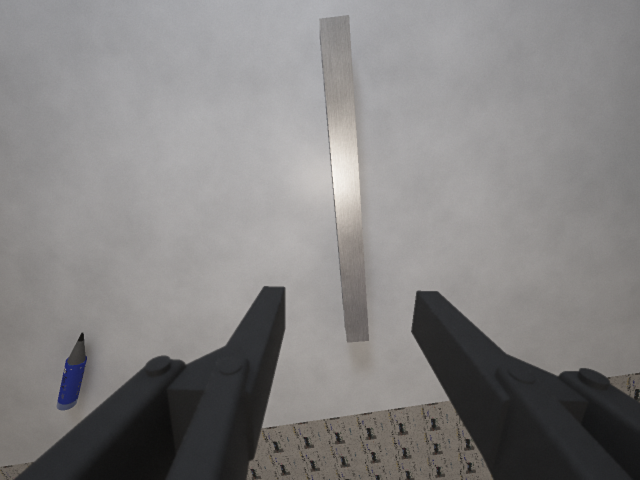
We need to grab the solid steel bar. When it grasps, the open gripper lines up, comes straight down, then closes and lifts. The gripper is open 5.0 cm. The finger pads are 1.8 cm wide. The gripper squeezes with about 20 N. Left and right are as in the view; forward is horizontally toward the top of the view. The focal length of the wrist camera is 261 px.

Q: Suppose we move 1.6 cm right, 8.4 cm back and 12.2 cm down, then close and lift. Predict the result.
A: It swings in the fingers, since they grip too far from its center of mass.

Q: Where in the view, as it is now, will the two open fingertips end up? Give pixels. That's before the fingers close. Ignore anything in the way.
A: (323, 324) and (377, 325)

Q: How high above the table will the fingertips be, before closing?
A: 1.3 cm

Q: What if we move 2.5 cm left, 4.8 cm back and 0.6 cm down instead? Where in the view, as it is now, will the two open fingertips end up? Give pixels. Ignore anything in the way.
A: (236, 396) and (345, 399)

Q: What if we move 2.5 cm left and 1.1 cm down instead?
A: (230, 294) and (346, 298)

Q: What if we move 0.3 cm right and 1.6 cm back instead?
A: (294, 344) and (417, 347)

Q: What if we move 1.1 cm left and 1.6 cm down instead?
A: (265, 289) and (375, 293)
